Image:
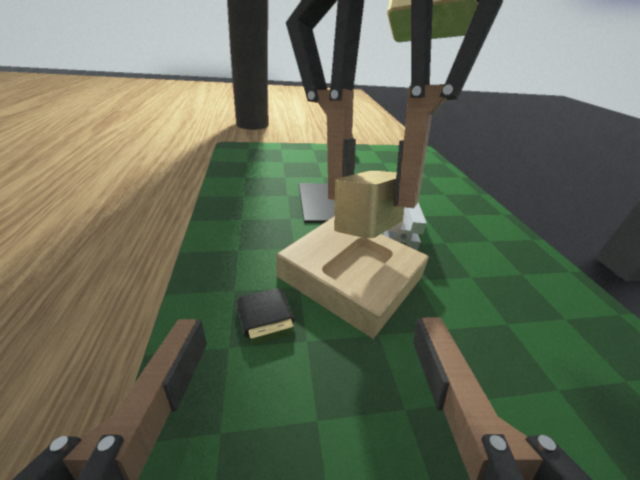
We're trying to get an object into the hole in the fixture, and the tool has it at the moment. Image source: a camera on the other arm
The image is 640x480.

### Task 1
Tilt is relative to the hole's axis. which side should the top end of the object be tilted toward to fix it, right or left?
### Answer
right

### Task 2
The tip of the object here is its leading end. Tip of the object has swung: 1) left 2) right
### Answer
2

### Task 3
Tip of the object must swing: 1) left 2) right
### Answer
1

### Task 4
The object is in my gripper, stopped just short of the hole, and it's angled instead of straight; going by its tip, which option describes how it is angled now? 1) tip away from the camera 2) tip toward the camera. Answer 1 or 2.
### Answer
2

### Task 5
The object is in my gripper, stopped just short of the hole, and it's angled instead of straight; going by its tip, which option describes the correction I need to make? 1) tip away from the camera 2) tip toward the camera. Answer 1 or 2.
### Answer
1

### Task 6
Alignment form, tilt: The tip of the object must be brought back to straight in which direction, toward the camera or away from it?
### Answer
The tip must be brought back 15° away from the camera.

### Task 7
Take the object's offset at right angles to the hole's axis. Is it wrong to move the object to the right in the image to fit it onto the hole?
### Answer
Yes

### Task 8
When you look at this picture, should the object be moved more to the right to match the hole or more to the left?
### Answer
left

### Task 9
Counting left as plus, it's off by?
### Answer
-2.8 mm

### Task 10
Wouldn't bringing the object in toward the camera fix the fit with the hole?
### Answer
Yes
